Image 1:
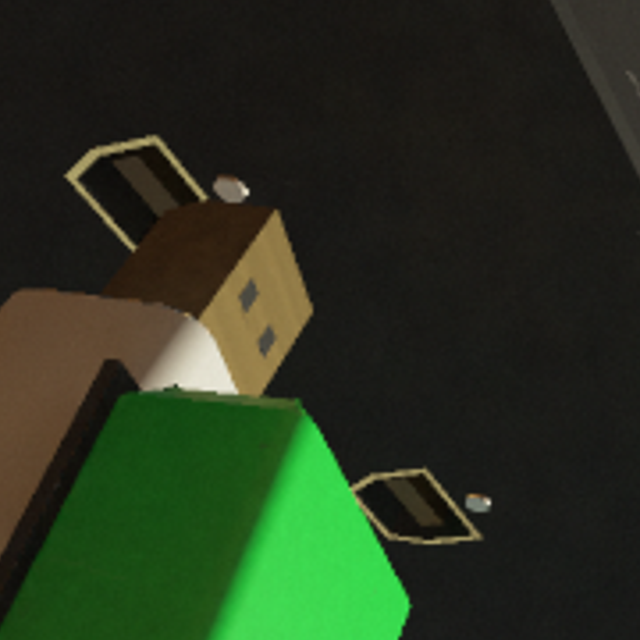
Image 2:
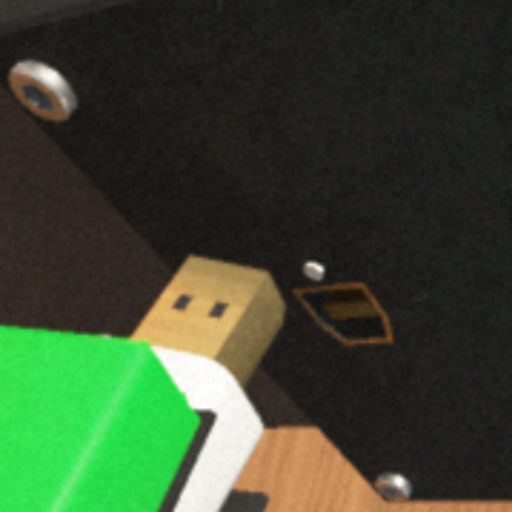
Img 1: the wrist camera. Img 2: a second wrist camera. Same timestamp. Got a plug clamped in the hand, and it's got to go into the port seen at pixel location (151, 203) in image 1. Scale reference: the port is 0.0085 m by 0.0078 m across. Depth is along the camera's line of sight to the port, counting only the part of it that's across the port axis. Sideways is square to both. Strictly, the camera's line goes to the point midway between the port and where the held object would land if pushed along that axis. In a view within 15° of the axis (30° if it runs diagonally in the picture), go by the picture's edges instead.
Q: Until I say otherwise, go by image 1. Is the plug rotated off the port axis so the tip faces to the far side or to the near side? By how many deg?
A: Far side, 0.5 degrees
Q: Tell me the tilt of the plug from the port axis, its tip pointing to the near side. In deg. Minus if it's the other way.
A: -0.5
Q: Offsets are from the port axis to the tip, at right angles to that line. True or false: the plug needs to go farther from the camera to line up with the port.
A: True
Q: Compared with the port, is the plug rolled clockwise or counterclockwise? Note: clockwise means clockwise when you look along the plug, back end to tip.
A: Clockwise
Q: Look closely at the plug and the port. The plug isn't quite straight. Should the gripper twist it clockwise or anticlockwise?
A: anticlockwise
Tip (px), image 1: (240, 251)
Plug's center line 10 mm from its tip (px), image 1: (164, 359)
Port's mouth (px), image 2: (348, 315)
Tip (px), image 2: (245, 289)
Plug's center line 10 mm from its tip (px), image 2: (193, 367)
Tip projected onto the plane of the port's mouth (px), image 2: (281, 232)
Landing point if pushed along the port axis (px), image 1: (290, 167)
